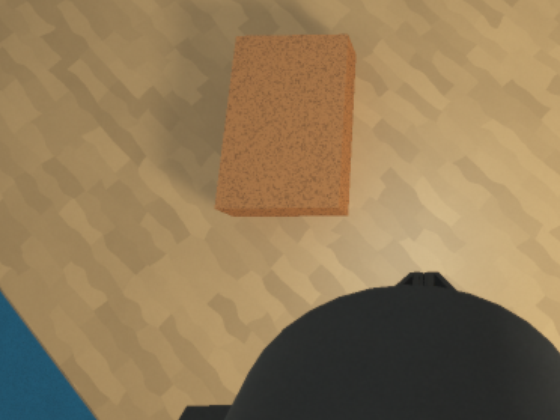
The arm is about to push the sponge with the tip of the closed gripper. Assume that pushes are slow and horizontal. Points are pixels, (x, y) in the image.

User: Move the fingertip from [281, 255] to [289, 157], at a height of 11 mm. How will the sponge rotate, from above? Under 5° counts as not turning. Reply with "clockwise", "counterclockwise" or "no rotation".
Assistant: no rotation
